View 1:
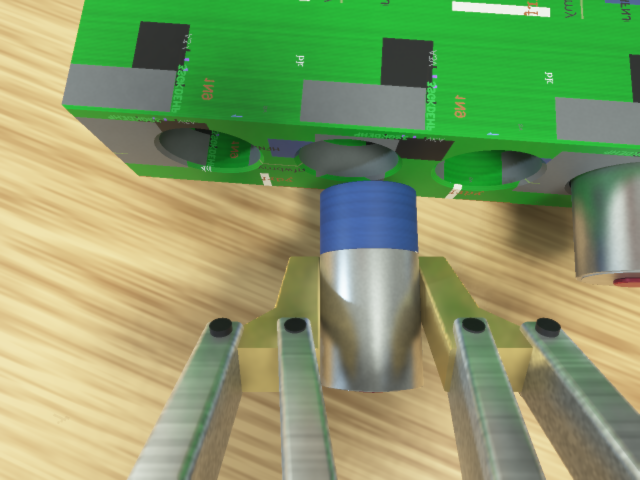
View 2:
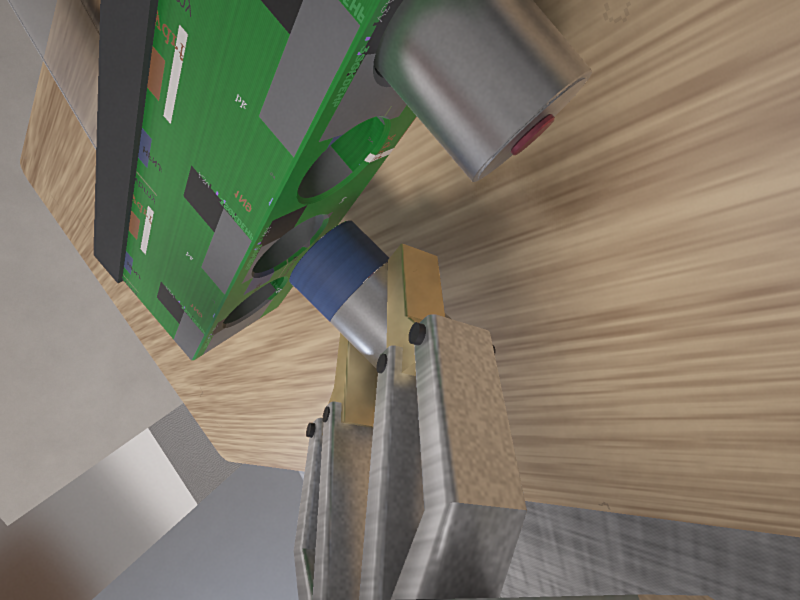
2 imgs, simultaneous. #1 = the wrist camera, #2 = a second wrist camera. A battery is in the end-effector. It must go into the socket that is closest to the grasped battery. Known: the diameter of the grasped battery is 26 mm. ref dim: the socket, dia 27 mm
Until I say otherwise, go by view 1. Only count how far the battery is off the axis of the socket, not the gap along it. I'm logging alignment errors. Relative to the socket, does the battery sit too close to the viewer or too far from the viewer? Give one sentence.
It sits too far from the viewer.

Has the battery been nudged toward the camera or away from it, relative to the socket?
Away from it

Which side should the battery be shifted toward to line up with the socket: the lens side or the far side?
the lens side

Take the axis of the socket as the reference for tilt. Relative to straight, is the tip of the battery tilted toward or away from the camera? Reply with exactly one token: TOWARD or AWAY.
TOWARD

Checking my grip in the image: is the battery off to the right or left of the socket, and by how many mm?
Right, 5.8 mm

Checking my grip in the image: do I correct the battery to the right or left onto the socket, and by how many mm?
Left, 5.8 mm

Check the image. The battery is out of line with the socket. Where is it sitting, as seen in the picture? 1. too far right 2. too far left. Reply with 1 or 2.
1

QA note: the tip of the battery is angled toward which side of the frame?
Left

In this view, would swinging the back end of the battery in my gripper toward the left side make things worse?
No

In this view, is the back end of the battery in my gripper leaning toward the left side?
No
